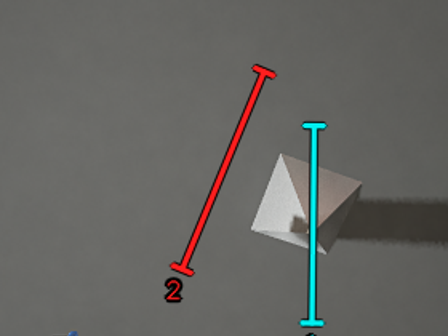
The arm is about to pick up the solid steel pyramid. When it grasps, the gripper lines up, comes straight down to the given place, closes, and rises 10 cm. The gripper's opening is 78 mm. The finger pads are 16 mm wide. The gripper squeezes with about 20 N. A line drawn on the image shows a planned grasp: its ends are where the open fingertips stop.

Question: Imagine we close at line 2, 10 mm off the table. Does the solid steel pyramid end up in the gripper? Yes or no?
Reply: No
